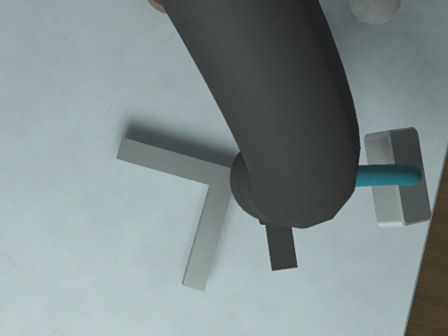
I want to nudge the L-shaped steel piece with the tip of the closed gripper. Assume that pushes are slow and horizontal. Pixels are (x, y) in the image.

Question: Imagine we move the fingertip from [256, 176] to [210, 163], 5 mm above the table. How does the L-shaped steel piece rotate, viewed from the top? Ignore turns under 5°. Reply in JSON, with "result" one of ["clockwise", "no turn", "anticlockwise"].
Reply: {"result": "anticlockwise"}
